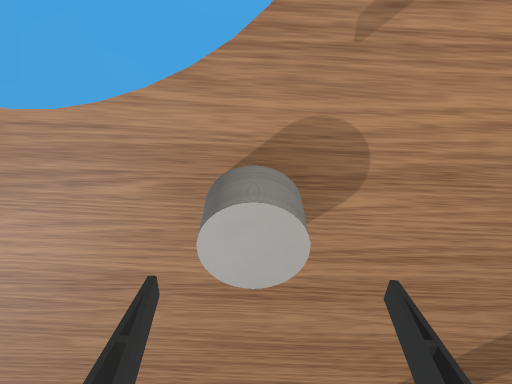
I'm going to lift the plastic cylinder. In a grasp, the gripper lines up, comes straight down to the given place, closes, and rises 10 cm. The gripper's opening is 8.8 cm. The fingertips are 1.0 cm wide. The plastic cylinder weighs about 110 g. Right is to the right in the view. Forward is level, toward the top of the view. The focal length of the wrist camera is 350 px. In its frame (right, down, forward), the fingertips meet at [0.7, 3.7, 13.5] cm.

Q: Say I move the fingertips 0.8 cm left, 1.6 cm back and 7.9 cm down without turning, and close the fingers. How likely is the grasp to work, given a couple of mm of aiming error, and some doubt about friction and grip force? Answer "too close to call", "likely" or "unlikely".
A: likely
